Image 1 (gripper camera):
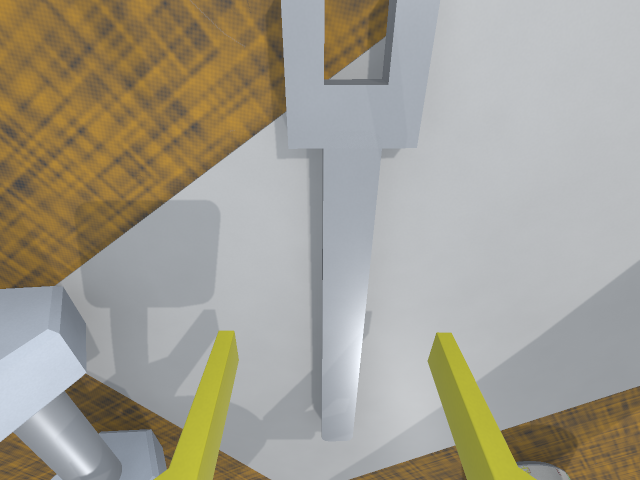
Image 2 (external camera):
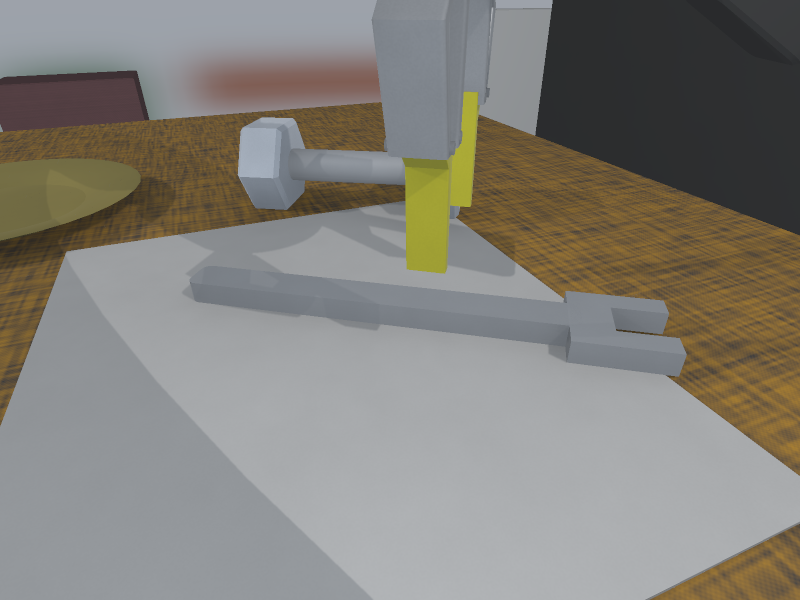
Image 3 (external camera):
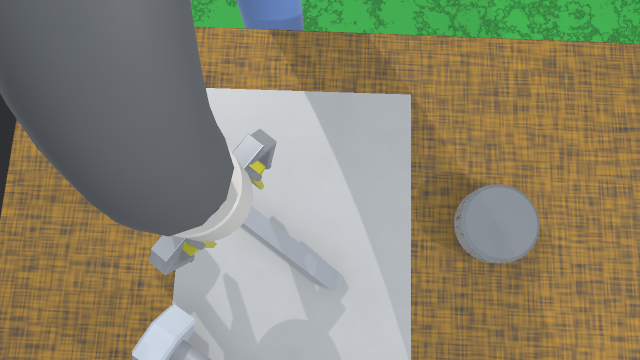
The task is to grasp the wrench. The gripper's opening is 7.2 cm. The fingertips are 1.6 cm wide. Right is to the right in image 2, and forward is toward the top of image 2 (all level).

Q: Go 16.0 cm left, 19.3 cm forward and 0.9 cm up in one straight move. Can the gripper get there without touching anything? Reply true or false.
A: false
